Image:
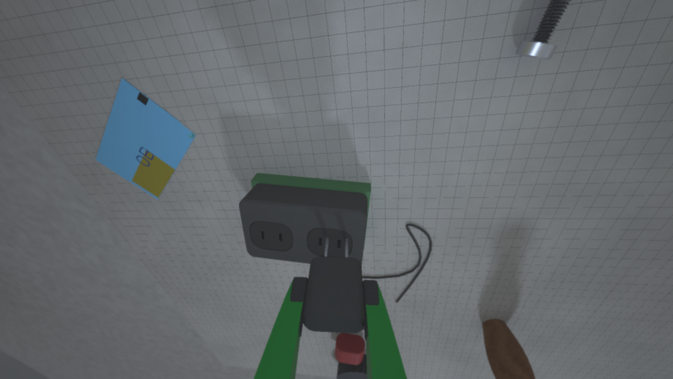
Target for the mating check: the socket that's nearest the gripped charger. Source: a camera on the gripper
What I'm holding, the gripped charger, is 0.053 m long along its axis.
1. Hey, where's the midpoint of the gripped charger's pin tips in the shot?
[336, 241]
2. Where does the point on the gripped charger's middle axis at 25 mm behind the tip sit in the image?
[335, 274]
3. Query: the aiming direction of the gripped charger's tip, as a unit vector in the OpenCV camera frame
[0.03, -0.58, 0.81]
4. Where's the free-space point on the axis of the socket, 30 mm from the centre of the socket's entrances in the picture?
[321, 278]
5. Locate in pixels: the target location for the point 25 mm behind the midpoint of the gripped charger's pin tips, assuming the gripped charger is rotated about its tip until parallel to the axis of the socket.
[331, 270]
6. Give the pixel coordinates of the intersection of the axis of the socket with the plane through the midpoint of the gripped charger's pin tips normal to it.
[328, 245]
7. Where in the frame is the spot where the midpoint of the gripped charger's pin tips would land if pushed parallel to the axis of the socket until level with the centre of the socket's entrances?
[337, 238]
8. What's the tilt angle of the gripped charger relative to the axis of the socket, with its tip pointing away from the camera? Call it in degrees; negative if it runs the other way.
-7
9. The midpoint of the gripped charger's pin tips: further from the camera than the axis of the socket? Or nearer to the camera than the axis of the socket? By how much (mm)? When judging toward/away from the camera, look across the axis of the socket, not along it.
5.3 mm nearer
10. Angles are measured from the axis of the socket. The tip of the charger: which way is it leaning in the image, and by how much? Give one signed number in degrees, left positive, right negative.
7°
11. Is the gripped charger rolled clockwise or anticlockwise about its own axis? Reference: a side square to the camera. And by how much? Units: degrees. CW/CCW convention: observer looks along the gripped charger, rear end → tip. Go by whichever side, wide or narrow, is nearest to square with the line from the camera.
0°
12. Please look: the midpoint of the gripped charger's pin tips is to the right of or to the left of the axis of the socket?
right
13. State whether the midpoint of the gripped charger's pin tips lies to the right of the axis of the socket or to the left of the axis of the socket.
right
